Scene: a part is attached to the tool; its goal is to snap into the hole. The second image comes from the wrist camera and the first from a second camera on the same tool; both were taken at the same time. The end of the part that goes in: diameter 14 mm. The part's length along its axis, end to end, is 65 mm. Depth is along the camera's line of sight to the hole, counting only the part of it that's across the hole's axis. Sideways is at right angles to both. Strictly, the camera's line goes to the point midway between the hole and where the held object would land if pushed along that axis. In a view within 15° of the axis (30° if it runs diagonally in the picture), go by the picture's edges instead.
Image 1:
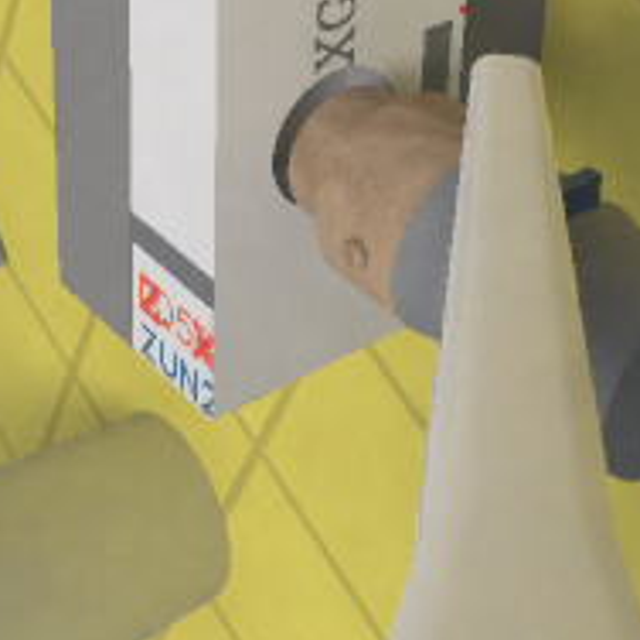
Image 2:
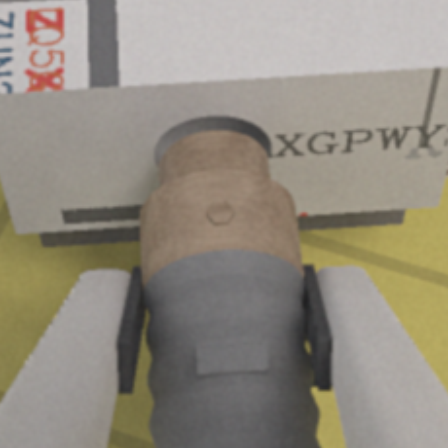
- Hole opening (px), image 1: (335, 137)
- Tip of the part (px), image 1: (343, 148)
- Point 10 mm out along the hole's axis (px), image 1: (401, 183)
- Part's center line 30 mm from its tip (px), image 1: (559, 301)
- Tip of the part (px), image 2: (213, 162)
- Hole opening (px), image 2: (213, 152)
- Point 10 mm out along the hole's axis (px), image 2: (218, 218)
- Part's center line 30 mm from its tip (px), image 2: (230, 376)
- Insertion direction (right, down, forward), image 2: [-0.08, -0.86, 0.51]
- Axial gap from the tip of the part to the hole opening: 1.9 mm
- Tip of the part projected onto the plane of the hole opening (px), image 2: (212, 150)
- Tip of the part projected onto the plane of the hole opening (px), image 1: (331, 139)
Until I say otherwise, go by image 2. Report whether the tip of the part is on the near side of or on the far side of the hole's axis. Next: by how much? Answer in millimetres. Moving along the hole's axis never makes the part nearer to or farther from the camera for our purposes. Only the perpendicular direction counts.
Near side, 0.6 mm
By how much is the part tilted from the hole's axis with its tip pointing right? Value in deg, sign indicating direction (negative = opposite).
0
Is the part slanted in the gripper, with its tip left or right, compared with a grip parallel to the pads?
Left
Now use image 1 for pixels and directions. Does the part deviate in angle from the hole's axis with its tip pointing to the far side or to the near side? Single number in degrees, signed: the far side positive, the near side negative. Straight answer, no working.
0
